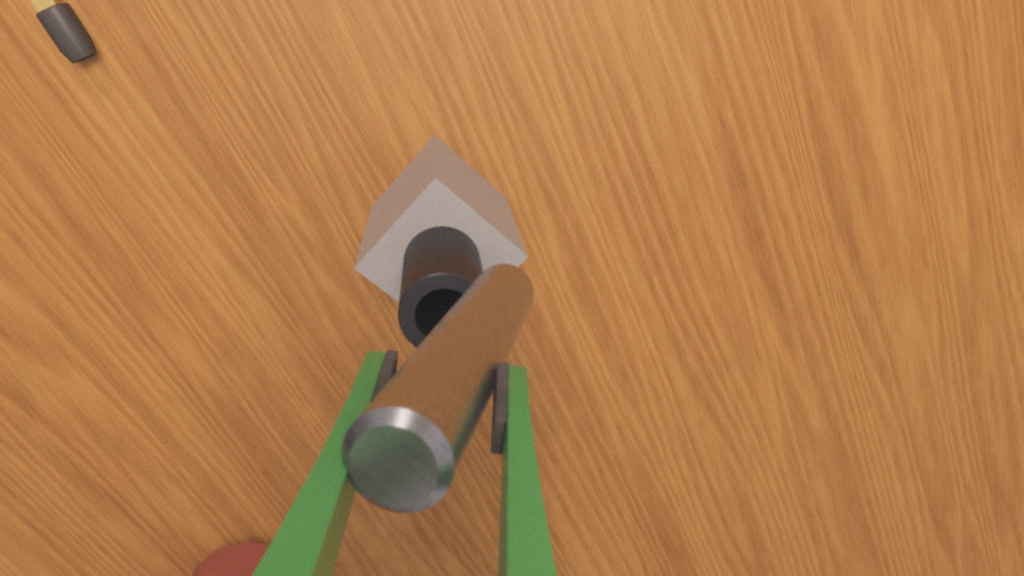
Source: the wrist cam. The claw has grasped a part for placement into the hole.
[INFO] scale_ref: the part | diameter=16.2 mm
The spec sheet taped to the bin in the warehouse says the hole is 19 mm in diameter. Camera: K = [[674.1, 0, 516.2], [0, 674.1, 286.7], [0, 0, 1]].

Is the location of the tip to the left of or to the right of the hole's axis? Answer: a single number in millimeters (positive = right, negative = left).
18.6

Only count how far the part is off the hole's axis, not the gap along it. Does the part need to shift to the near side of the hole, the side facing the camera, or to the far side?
far

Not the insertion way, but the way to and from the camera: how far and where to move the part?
19.1 mm farther from the camera

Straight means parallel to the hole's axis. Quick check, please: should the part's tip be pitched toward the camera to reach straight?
Yes

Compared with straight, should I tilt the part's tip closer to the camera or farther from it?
Closer to the camera.

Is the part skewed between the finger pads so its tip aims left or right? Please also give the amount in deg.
Right, 10 degrees

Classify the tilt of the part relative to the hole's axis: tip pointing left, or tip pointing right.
Right

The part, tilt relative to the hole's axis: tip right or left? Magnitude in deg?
Right, 14 degrees
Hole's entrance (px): (444, 315)
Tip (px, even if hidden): (505, 291)
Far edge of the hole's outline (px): (448, 341)
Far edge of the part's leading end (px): (506, 313)
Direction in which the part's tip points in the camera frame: [0.14, -0.25, 0.96]
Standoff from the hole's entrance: 30.2 mm
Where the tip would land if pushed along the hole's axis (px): (495, 252)
